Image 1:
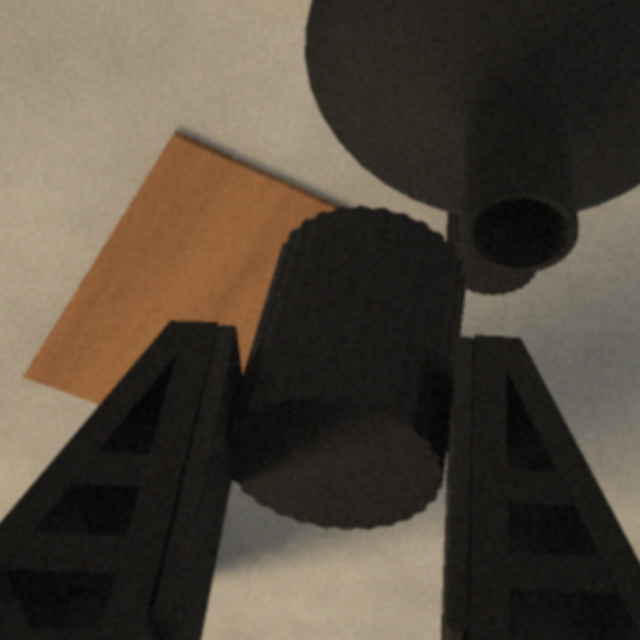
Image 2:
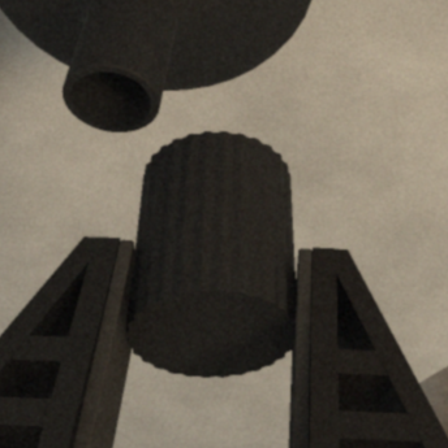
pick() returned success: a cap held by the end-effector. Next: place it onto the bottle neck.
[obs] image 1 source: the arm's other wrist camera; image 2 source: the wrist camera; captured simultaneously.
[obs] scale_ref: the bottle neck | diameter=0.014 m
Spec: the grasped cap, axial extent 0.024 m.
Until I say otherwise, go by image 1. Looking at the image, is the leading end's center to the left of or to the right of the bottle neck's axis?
Left

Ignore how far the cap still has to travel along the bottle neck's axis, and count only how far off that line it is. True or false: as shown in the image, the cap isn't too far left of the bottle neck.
False

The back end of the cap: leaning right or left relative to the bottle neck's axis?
Left

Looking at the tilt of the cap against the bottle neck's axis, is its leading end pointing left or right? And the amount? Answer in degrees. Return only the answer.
Right, 4 degrees

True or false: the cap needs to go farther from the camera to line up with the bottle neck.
True
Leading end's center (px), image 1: [372, 275]
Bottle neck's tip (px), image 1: [519, 234]
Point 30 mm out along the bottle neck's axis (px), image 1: [525, 452]
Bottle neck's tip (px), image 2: [111, 100]
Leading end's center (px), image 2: [217, 180]
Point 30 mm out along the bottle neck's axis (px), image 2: [64, 276]
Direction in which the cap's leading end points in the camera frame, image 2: [-0.06, -0.70, 0.71]
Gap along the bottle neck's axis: 11.0 mm
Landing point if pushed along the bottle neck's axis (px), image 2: [224, 123]
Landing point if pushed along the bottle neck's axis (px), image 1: [380, 204]

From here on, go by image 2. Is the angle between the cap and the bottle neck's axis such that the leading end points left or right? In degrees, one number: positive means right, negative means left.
-4

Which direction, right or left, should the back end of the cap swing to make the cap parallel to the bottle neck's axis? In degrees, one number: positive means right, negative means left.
-4
